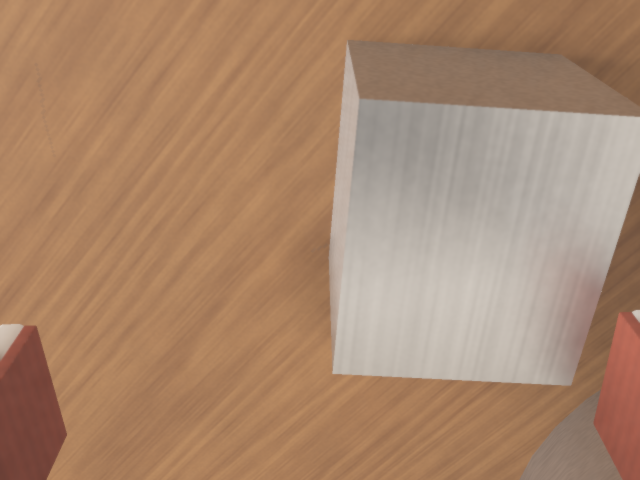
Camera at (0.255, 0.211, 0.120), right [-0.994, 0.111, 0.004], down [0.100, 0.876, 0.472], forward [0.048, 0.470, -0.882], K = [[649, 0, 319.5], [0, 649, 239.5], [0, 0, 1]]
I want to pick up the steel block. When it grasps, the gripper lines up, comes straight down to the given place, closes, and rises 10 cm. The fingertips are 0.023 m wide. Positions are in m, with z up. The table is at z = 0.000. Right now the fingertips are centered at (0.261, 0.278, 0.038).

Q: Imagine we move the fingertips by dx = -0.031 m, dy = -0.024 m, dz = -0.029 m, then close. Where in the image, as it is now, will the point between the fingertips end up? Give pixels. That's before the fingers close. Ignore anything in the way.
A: (484, 151)

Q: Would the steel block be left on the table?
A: No
